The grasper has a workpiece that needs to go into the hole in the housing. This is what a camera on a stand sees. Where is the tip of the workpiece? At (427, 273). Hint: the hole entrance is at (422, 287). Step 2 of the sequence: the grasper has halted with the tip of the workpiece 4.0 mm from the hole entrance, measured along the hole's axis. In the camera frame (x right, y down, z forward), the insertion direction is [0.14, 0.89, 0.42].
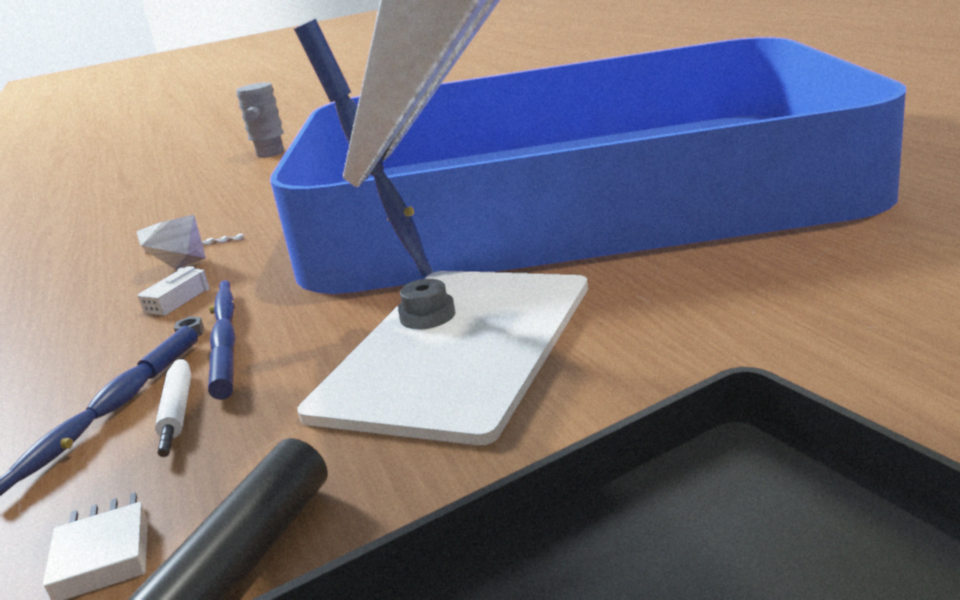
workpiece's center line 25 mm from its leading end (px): (397, 211)
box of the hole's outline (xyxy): [415, 284, 429, 291]
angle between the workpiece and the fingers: 53 degrees
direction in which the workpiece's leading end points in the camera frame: [0.39, 0.84, 0.38]
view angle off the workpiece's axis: 71 degrees
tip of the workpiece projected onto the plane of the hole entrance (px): (429, 283)

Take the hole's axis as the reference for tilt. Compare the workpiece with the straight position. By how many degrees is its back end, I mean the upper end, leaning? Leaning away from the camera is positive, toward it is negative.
+3°

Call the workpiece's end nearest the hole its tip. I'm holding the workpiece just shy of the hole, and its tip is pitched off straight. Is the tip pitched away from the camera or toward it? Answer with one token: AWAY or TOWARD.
TOWARD

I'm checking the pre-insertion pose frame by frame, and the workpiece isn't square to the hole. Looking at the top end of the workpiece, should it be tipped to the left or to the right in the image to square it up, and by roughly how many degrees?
To the right, about 15°

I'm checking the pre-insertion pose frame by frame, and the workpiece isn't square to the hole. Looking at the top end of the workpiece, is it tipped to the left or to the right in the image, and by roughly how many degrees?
To the left, about 15°

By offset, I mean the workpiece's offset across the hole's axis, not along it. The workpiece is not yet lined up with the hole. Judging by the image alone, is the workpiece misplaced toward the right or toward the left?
Toward the right

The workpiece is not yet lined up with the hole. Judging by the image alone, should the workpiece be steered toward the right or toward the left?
Toward the left

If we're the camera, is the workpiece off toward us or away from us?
away from us

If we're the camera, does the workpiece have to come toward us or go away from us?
toward us
